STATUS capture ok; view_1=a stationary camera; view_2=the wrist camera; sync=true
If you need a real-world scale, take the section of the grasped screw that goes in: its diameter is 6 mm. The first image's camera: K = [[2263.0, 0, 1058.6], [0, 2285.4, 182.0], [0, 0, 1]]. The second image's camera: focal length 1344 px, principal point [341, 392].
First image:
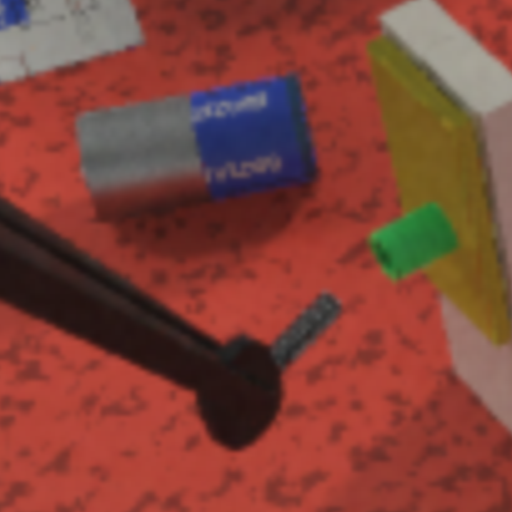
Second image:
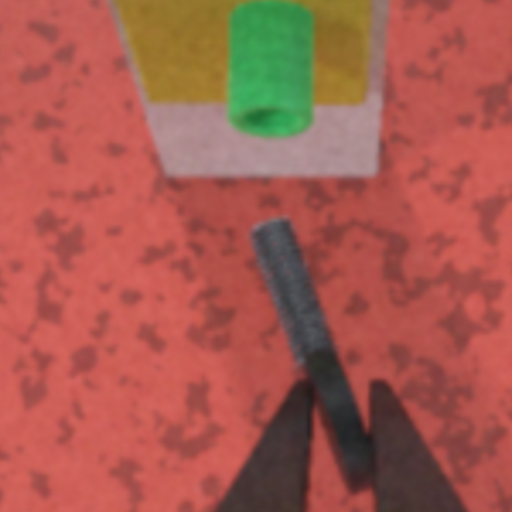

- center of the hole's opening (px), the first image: [382, 258]
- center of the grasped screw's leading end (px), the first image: [332, 302]
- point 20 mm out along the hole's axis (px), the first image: [290, 308]
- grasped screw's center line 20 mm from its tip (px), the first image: [262, 372]
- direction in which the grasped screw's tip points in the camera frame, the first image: [0.46, -0.62, 0.63]
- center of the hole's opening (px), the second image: [270, 122]
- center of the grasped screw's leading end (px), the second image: [269, 226]
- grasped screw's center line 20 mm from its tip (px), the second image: [324, 377]
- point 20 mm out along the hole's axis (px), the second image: [268, 281]
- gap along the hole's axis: 11.7 mm
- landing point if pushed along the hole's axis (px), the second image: [270, 137]
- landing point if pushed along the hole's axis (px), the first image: [386, 273]

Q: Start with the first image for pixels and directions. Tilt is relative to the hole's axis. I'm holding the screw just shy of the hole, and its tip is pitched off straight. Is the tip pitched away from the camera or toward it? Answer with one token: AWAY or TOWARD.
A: AWAY

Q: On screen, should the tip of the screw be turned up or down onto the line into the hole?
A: down

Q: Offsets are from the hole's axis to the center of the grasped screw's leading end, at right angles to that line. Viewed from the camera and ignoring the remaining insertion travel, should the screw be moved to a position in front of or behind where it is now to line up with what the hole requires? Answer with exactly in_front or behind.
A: in_front

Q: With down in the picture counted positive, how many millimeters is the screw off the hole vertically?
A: 2.9 mm

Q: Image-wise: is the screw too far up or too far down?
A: Too far down
